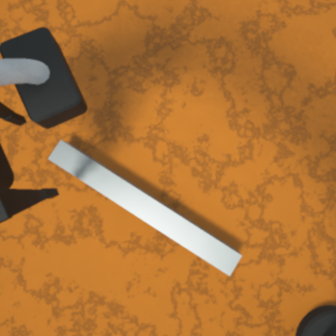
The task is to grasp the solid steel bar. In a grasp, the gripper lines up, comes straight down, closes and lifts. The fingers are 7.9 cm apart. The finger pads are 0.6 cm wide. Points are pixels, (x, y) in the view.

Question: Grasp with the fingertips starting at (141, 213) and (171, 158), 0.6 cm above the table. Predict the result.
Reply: A finger hits the solid steel bar on the way in.
